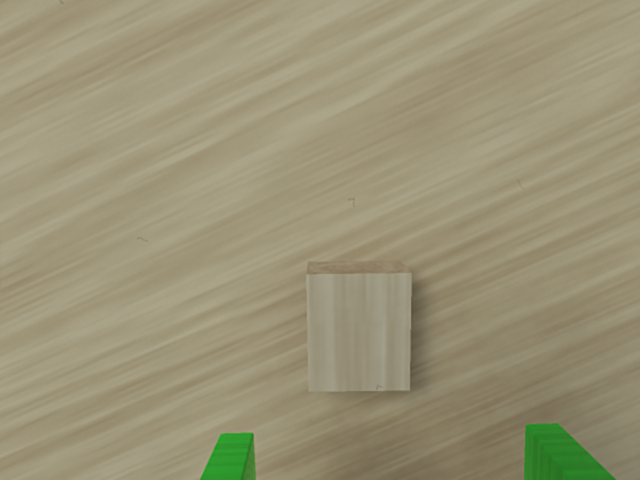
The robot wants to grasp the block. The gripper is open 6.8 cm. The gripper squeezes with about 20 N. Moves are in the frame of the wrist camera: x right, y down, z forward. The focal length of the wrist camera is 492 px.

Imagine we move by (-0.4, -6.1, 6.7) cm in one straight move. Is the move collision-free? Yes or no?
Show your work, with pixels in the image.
Path of the gripper's tip: (389, 456) to (355, 223)
Height above the table: 7.0 cm to -0.6 cm
After 8.5 cm, a finger hits the table at (447, 211).
Answer: No
